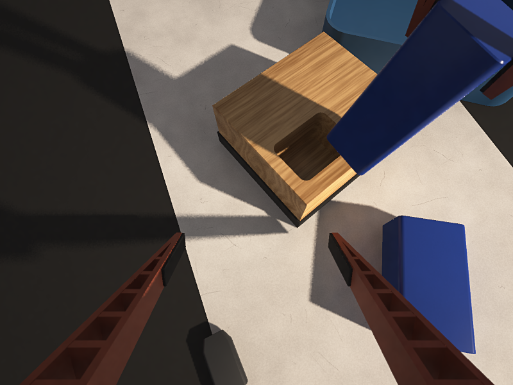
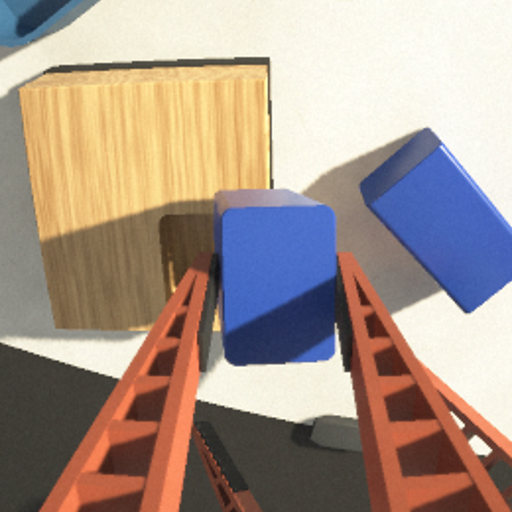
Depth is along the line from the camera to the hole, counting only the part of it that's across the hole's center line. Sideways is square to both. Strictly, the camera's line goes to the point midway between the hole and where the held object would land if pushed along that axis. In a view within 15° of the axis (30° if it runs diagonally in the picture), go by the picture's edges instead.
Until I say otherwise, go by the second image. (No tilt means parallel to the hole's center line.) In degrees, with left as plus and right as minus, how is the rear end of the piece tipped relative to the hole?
-4.0°
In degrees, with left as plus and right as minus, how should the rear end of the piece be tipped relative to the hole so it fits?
+4.0°
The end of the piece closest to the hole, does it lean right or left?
It leans left.
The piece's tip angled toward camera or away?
away
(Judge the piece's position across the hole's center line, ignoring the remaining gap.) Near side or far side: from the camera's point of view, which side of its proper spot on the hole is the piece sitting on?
Near side
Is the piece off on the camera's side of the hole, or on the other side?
the camera's side
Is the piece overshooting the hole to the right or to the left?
right
